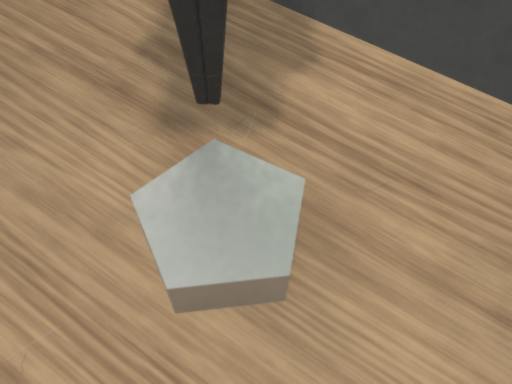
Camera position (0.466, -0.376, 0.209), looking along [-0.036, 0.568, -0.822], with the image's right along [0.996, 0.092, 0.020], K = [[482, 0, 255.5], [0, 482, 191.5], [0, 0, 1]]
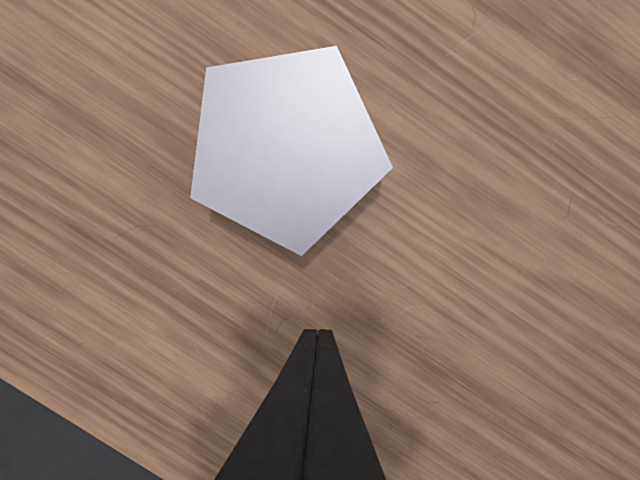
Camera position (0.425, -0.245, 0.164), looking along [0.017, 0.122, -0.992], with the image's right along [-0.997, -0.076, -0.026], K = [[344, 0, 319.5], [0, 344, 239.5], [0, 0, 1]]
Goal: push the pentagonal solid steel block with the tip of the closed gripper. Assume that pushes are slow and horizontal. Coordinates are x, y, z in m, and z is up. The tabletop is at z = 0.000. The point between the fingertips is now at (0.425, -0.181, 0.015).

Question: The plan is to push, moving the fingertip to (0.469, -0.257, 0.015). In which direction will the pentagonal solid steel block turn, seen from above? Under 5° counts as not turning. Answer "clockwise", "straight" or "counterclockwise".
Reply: clockwise

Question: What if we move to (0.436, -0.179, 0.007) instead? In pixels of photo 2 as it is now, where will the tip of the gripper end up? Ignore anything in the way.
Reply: (296, 335)

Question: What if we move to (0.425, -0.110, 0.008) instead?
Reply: (307, 470)

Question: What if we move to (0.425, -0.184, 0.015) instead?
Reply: (318, 333)

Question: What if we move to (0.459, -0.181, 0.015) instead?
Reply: (244, 334)

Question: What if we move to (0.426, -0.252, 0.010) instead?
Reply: (328, 183)
